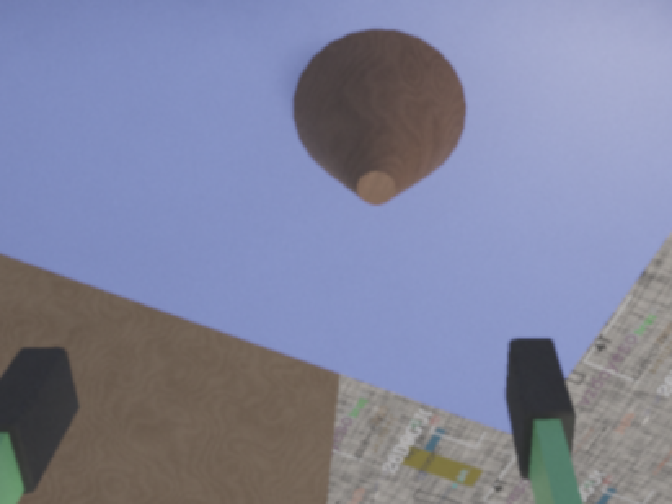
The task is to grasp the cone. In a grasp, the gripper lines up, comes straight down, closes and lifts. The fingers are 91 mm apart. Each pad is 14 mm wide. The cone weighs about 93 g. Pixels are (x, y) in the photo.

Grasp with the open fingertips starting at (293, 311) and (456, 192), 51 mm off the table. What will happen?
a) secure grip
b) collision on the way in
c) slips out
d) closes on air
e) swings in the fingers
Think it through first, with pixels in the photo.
Way in: clear.
Between the pads: nothing. They close 7 mm to the side of it.
Answer: d
